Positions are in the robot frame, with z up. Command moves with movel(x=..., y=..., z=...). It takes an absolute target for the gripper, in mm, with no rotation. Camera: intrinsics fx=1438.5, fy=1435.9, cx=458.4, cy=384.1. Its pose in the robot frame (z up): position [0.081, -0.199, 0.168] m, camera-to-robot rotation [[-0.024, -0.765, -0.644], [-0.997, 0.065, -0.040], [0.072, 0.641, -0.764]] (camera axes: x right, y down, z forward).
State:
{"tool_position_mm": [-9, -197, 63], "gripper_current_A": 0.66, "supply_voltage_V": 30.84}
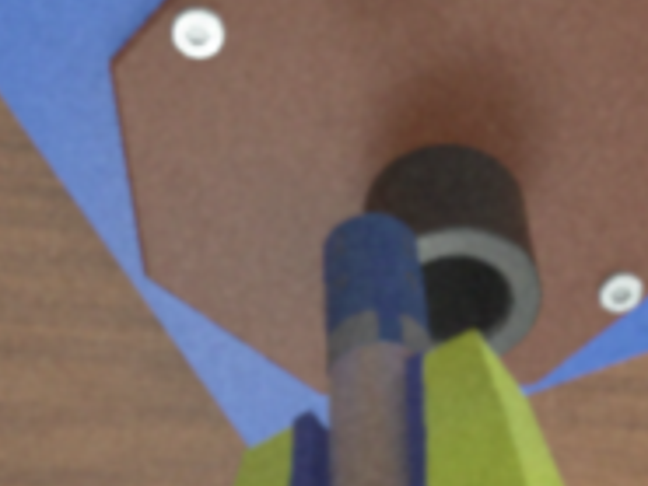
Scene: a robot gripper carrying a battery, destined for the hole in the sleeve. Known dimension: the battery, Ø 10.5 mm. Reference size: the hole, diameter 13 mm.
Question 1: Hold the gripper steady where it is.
movel(x=-9, y=-197, z=63)
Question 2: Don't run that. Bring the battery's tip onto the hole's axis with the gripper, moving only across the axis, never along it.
movel(x=-22, y=-206, z=63)
